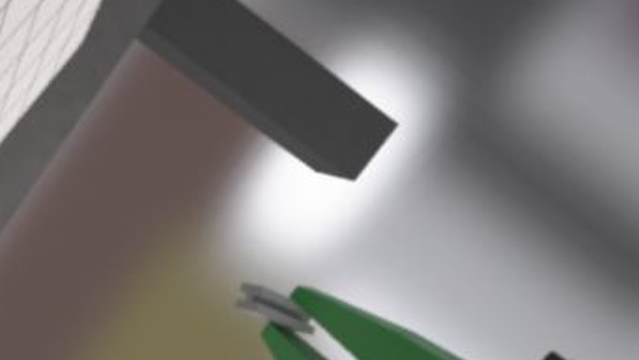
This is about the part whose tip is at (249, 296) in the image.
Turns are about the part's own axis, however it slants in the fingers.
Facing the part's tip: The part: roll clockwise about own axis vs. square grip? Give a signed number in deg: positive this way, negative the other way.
-28
